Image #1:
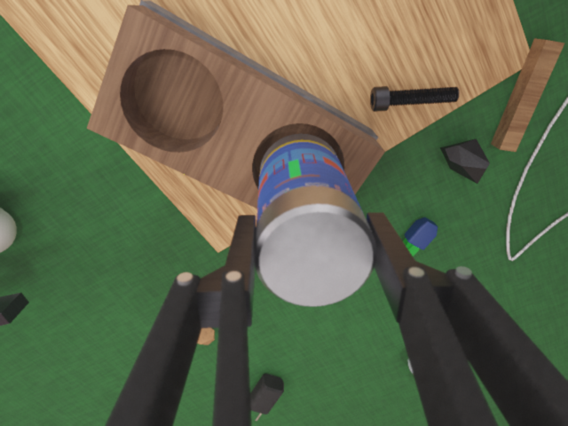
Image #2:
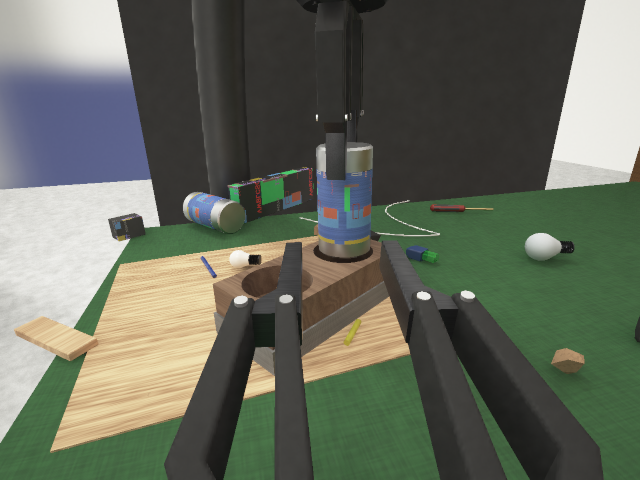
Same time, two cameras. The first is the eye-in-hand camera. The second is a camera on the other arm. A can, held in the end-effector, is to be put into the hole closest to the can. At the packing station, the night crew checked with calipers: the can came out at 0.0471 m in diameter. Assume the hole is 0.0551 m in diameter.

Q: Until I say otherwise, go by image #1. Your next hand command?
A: It's lined up and straight, so slide it straight in.
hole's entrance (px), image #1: (298, 169)
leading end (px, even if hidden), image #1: (299, 171)
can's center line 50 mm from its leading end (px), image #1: (306, 210)
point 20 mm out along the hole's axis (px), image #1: (300, 182)
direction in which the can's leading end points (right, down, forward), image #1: [-0.03, -0.46, 0.89]
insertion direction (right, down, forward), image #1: [-0.03, -0.47, 0.88]
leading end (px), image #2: (344, 248)
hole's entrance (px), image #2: (343, 250)
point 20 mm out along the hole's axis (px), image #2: (343, 229)
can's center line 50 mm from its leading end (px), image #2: (344, 195)
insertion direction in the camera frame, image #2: [0.02, 0.93, 0.37]
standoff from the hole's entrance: 1.2 mm
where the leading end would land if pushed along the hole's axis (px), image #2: (344, 250)
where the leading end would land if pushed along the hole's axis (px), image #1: (299, 170)
